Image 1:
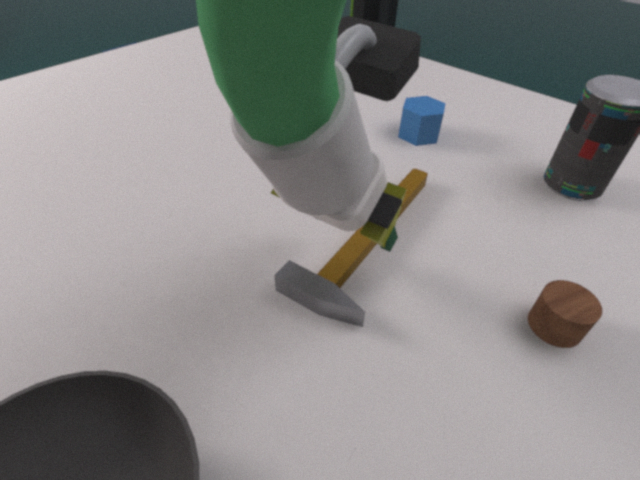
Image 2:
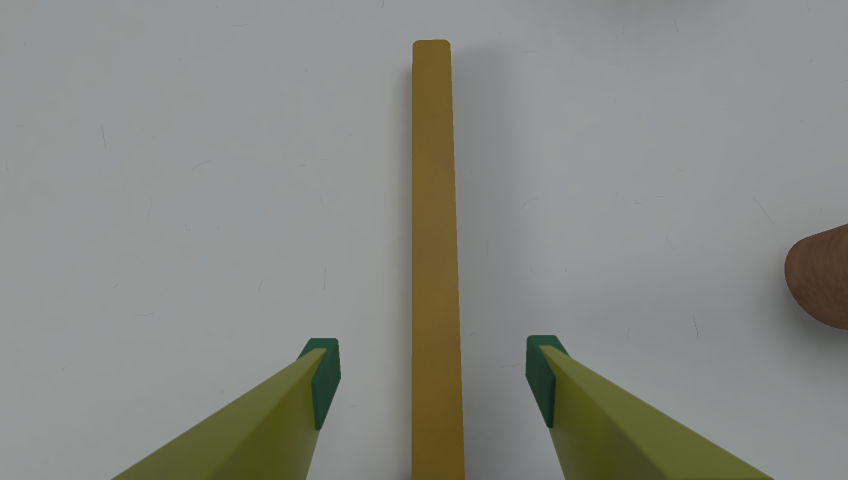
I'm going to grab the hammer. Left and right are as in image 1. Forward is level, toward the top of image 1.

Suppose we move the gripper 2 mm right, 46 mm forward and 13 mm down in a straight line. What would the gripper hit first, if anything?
Nothing
